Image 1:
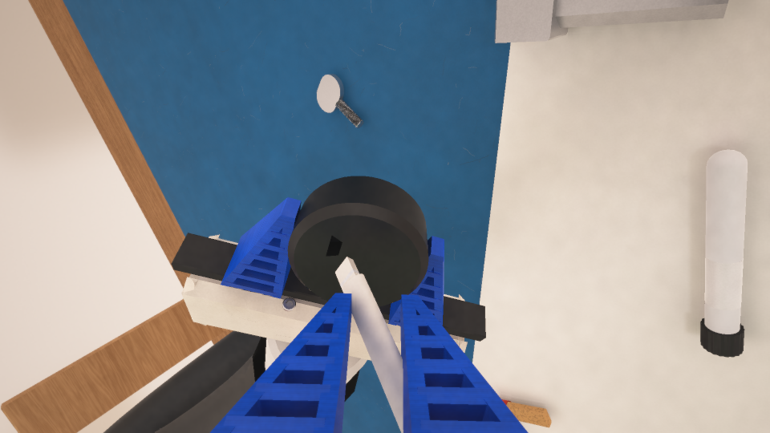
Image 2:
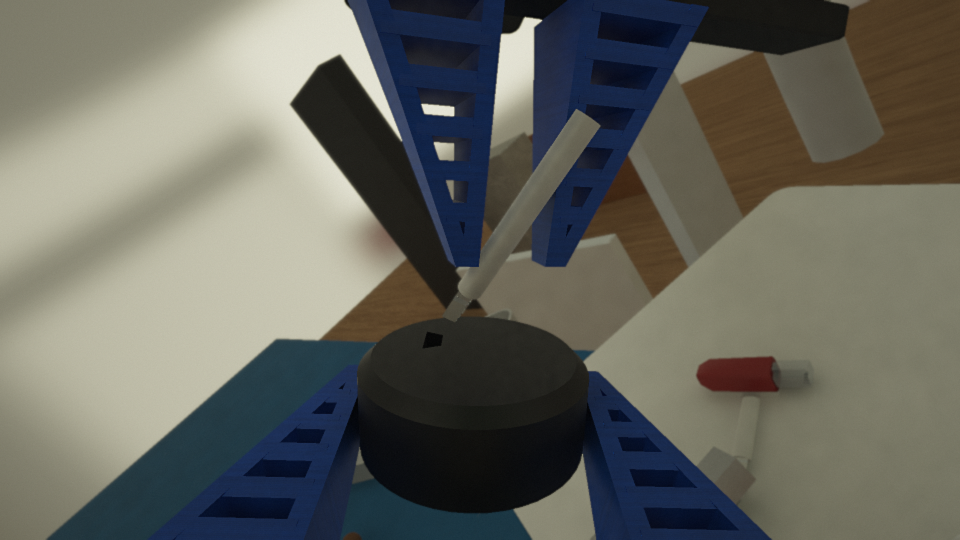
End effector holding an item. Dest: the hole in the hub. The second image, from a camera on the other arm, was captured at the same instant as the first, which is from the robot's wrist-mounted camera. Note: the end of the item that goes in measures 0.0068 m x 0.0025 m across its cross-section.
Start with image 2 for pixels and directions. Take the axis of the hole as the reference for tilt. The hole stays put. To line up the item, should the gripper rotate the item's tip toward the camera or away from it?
Rotate the tip 11° toward the camera.

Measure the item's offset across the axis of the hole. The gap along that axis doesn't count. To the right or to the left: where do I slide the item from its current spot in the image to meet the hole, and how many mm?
To the left, 3.6 mm

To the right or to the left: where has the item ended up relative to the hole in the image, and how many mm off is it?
To the right, 3.6 mm

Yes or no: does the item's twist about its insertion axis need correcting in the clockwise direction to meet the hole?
No

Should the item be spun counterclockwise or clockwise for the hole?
Counterclockwise

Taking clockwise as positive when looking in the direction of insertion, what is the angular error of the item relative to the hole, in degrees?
15°

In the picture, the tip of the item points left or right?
left

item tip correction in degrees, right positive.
30
